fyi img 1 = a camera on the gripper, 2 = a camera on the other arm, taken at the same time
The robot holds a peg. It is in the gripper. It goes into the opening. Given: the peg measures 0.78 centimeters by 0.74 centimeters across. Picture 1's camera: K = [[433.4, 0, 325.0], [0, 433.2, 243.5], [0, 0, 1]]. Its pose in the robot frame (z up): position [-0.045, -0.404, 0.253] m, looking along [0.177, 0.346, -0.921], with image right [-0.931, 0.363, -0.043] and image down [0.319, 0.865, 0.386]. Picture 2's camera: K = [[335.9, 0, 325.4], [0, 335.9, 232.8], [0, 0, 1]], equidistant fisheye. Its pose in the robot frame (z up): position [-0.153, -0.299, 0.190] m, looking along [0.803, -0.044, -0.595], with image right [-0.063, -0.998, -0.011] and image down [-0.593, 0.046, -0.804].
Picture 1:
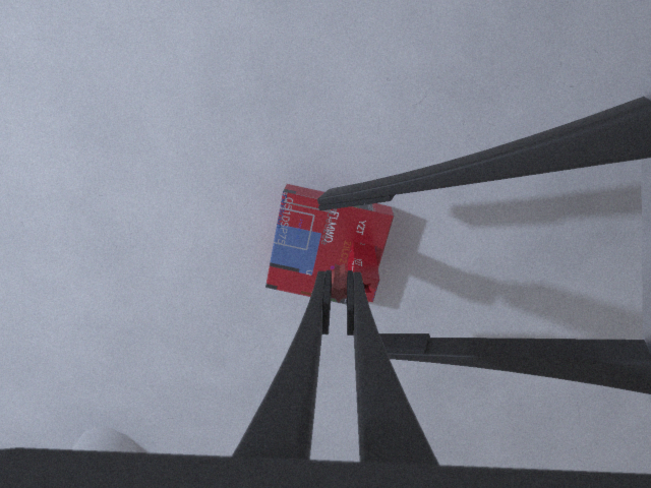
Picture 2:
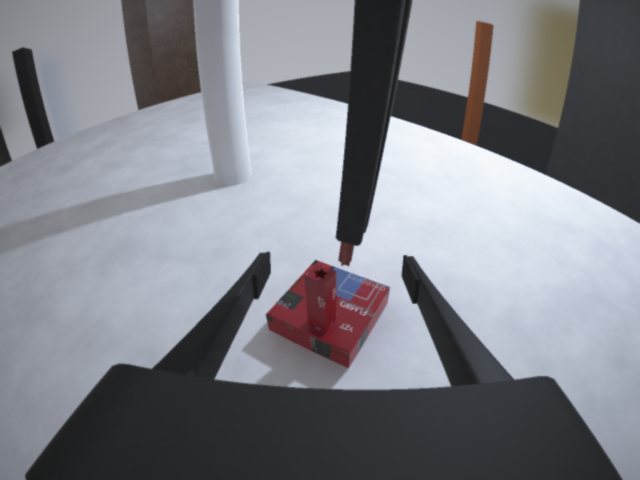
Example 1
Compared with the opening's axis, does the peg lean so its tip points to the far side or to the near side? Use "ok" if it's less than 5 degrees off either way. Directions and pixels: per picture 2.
ok
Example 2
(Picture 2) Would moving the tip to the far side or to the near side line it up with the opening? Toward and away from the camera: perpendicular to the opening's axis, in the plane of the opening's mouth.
Near side
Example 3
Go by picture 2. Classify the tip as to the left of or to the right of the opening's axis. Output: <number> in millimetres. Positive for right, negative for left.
13.6
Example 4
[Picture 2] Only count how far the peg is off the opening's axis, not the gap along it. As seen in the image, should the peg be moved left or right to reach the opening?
Left
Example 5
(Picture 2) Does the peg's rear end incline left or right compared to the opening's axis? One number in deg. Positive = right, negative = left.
6
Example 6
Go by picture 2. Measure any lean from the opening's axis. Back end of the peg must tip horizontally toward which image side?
Left
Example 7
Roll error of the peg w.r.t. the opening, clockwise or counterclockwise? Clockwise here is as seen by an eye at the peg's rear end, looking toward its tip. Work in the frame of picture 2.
Counterclockwise
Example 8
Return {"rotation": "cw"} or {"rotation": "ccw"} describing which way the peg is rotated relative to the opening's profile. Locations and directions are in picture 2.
{"rotation": "ccw"}
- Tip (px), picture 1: [339, 269]
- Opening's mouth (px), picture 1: [364, 289]
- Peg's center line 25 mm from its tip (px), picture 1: [339, 290]
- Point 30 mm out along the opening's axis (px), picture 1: [366, 322]
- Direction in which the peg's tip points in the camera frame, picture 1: [0.04, -0.29, 0.96]
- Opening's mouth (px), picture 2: [320, 273]
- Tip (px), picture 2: [344, 262]
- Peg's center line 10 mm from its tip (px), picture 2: [347, 249]
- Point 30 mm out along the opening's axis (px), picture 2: [319, 229]
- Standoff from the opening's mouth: 0.5 mm
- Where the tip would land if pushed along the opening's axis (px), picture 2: [344, 263]
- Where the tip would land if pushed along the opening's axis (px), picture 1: [339, 269]
